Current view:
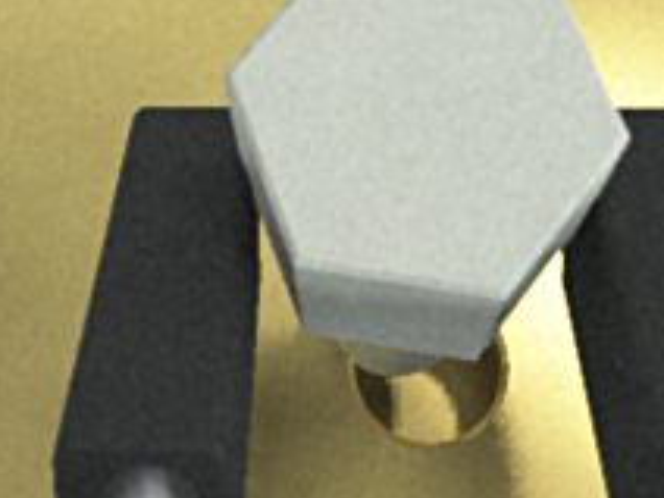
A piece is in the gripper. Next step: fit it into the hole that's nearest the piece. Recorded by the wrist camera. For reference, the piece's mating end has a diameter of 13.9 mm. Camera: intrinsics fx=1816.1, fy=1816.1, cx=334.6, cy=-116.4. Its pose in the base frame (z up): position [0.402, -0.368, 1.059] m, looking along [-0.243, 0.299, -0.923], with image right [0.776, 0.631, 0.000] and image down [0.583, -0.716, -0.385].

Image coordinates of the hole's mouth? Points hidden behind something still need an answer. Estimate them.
[428, 365]
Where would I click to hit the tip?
[394, 311]
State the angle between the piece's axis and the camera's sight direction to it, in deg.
9°
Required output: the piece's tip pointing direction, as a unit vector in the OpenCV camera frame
[0.01, 0.38, 0.92]
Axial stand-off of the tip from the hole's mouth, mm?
Hard to tell from nearly end-on: about 2 to 24 mm. A look from the side would help.
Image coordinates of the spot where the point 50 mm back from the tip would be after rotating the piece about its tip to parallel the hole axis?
[412, 209]
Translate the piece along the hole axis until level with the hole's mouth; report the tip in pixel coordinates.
[392, 321]
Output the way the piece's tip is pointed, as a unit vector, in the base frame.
[0.00, 0.00, -1.00]
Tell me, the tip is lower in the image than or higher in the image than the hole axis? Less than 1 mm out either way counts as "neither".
higher
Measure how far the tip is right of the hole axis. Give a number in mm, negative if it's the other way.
-4
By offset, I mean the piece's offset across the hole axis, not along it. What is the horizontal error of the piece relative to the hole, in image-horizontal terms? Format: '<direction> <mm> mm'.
left 4 mm
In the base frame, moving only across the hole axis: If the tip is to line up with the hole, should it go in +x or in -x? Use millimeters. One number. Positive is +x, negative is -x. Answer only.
6
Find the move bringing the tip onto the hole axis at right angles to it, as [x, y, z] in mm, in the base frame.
[6.0, -1.2, 0.0]
